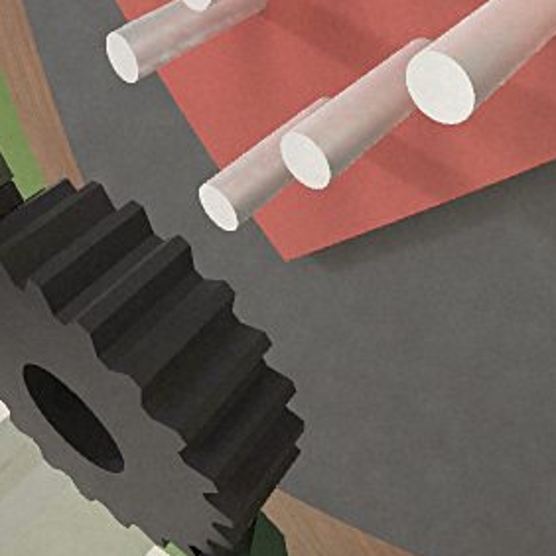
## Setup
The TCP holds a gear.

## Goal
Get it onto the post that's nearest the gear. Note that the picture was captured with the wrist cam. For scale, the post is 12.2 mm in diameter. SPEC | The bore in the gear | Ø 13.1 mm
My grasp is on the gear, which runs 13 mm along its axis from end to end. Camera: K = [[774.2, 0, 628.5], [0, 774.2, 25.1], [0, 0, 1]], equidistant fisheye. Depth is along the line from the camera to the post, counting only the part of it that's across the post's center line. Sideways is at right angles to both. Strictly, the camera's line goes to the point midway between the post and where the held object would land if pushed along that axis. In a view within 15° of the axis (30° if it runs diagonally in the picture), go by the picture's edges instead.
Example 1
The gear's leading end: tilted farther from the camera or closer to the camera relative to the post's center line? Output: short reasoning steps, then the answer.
If it were straight, the gear would be seen about 72° from end-on
It's seen about 63° from end-on
Its rear end leans 72 - 63 = 9° closer to the camera, so its leading end points farther from the camera
=> farther

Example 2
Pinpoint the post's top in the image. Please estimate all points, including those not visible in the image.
[439, 88]

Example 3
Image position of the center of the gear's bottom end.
[152, 340]

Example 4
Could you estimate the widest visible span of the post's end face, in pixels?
81

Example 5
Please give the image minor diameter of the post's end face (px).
58

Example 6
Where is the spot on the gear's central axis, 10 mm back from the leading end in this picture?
[90, 401]

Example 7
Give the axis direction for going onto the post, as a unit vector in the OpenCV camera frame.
[0.33, -0.38, 0.86]

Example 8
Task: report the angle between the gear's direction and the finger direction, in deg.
19

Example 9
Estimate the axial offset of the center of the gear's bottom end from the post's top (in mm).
58.7

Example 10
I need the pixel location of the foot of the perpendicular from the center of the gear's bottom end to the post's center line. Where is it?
[149, 340]

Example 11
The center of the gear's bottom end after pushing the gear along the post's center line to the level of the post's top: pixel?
[442, 86]

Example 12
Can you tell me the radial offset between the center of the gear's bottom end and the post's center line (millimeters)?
0.8
